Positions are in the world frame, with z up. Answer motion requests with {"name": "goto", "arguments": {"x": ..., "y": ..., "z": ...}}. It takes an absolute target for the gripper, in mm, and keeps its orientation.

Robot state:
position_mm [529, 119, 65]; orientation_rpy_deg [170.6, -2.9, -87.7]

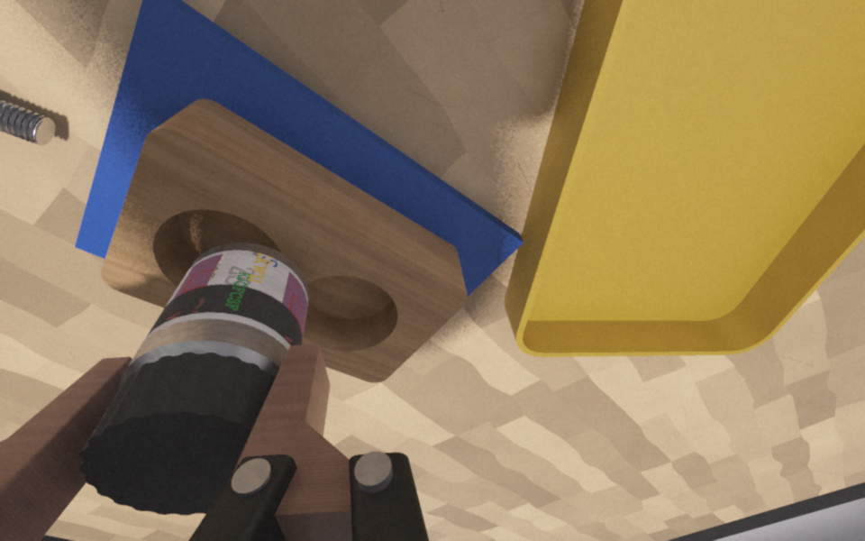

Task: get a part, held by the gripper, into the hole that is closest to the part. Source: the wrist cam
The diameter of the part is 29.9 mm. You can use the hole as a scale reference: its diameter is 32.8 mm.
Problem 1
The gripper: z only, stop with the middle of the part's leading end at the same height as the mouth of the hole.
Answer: {"name": "goto", "arguments": {"x": 529, "y": 119, "z": 61}}
